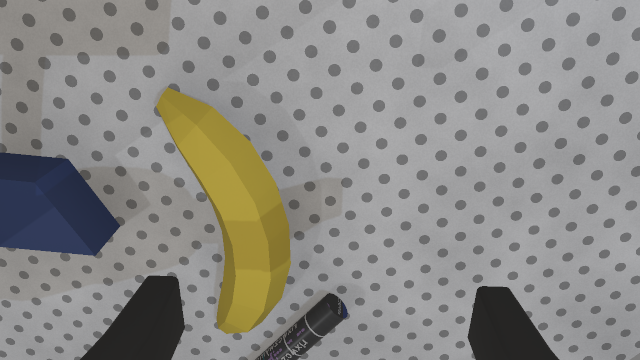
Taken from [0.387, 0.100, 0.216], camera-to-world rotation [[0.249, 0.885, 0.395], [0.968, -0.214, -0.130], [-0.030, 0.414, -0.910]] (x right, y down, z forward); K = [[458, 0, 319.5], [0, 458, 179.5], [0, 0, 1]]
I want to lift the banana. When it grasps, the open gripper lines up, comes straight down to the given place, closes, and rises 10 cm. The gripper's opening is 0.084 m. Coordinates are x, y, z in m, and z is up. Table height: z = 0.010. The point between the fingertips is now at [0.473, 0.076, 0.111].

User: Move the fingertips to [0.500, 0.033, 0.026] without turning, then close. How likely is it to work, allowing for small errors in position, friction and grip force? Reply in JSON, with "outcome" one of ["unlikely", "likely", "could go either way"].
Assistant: {"outcome": "could go either way"}

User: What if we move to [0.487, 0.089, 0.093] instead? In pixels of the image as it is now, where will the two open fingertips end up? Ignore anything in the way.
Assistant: [251, 292] and [502, 301]
